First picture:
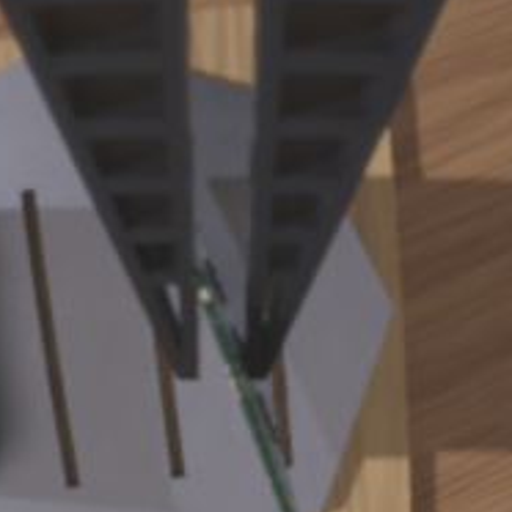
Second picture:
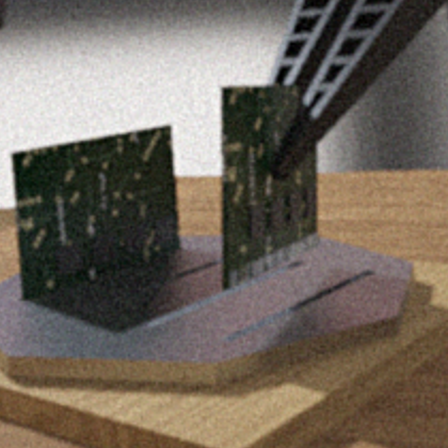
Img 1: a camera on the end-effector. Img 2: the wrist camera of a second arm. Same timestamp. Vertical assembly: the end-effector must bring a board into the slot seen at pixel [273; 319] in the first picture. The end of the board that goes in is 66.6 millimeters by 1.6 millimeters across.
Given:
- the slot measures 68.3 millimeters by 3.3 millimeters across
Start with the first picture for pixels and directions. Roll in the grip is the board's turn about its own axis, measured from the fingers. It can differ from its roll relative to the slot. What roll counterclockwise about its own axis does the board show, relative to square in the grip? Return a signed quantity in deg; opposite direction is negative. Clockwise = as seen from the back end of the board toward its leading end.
21

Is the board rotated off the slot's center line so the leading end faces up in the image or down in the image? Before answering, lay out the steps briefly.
Leading end at (230, 330)
30 mm back along its center line: (231, 349)
If it were straight, that would be at (231, 363)
The difference has a component of 13.7 px up in the image
At about 5.79 px/mm, that's 13.7 / 5.79 = 2.4 mm
Its back end leans asin(2.4 / 30) = 5° that way, so its leading end points down in the image
=> down

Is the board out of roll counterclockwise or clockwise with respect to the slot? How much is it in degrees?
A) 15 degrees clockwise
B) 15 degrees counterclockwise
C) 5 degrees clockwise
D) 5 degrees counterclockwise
B

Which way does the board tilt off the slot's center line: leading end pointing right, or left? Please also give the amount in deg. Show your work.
Leading end at (230, 330)
30 mm back along its center line: (231, 349)
If it were straight, that would be at (231, 363)
The difference has a component of 0.5 px left
At about 5.97 px/mm, that's 0.5 / 5.97 = 0.1 mm
Its back end leans asin(0.1 / 30) = 0° that way
=> 0 degrees

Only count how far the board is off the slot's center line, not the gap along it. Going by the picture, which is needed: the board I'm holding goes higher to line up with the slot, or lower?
higher

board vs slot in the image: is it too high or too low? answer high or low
low
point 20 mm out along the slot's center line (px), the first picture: (279, 337)
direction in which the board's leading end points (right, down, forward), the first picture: [0.01, -0.24, 0.97]
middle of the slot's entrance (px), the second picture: (306, 301)
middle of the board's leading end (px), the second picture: (276, 265)
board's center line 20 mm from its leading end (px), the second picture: (275, 190)
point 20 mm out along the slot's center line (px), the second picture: (302, 226)
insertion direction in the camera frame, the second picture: [0.07, 1.00, 0.07]
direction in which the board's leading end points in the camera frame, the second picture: [0.01, 1.00, 0.01]
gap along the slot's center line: 8.7 mm
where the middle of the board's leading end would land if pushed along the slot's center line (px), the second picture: (278, 297)
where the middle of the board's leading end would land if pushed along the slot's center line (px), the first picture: (230, 323)

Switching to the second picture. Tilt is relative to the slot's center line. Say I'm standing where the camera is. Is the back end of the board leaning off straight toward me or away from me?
Away

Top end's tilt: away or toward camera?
away

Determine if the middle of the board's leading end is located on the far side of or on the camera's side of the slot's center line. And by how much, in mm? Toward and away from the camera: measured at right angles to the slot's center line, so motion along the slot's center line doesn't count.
5.3 mm to the far side

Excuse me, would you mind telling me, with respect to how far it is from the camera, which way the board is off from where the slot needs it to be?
Too far from the camera
